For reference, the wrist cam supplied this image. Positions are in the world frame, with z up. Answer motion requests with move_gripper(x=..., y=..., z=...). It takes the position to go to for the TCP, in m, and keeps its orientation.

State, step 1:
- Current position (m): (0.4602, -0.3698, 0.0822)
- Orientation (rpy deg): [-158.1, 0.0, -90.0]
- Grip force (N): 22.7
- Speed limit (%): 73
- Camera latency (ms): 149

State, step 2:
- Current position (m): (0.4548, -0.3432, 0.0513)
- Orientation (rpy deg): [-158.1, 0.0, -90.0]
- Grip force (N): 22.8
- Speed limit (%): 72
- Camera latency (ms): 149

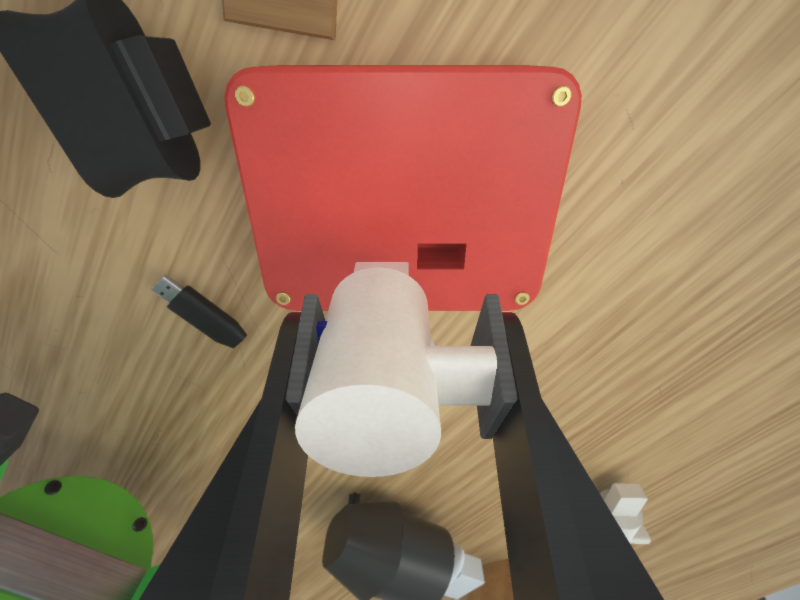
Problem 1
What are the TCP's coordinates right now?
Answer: (0.4548, -0.3432, 0.0513)
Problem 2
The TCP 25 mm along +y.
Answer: move_gripper(x=0.4548, y=-0.3182, z=0.0513)
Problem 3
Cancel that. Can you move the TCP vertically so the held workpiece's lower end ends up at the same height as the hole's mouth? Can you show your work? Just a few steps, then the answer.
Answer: Now at (0.4548, -0.3432, 0.0513)
Move by (0.0000, 0.0000, -0.0119)
x: 0.4548 + 0.0000 = 0.4548
y: -0.3432 + 0.0000 = -0.3432
z: 0.0513 - 0.0119 = 0.0394
Answer: move_gripper(x=0.4548, y=-0.3432, z=0.0394)
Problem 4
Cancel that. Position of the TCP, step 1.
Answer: (0.4602, -0.3698, 0.0822)
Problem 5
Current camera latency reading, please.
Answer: 149 ms
